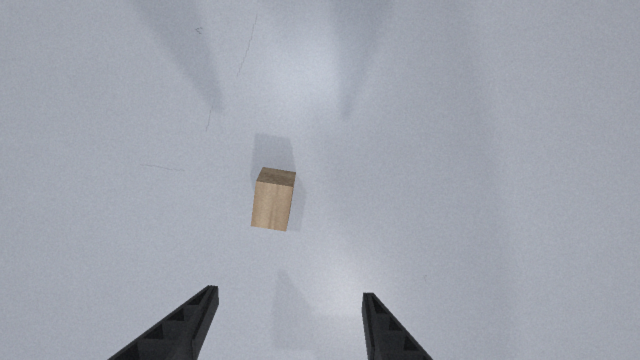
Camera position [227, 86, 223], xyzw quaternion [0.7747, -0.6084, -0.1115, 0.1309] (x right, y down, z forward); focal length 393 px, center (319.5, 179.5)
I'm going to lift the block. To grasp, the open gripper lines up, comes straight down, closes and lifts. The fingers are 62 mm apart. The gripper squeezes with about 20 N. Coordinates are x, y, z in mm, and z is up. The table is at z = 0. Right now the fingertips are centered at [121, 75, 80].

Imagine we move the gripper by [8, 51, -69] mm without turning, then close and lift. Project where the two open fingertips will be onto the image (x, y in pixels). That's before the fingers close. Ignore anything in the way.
[164, 192] and [270, 197]

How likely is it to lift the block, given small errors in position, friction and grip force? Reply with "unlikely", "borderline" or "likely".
unlikely

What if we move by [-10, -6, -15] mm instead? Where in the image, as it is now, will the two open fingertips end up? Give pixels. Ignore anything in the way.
[235, 293] and [365, 299]

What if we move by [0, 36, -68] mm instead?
[187, 211] and [293, 216]

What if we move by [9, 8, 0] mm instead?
[202, 272] and [349, 279]
